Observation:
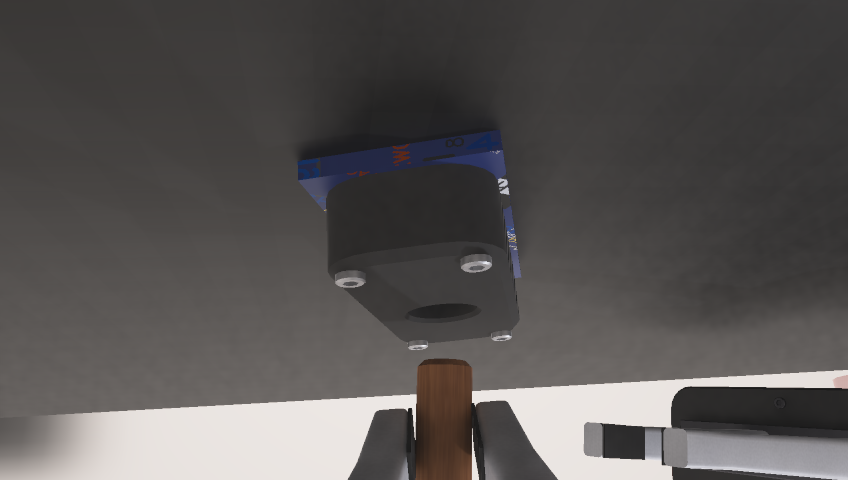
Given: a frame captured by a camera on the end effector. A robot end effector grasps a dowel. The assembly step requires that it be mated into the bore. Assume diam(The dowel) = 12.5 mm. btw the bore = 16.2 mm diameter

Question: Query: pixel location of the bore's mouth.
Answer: (442, 313)
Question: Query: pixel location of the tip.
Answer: (444, 361)
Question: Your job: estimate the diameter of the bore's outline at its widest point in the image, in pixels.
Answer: 69 px
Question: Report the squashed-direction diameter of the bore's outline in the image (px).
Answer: 17 px
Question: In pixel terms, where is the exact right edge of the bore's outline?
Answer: (477, 310)
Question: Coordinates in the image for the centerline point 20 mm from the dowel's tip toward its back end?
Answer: (443, 453)
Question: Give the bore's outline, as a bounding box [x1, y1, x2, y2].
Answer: [408, 304, 477, 322]
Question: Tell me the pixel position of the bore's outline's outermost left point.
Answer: (408, 316)
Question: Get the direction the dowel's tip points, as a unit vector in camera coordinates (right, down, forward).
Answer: [0.02, -0.95, 0.30]
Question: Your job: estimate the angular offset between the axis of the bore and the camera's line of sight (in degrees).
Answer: 76°
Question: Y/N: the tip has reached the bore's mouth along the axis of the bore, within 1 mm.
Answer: No
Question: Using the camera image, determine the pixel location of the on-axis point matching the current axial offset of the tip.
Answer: (446, 360)
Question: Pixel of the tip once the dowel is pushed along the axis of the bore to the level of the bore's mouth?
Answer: (440, 314)
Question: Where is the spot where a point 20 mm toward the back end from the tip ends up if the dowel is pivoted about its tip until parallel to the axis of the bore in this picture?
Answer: (452, 452)
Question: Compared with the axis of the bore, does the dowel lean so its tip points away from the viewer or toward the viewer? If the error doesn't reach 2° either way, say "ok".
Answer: Toward
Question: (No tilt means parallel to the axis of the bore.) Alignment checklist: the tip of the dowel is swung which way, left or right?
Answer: right
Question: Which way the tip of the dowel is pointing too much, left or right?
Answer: It points too much to the right.
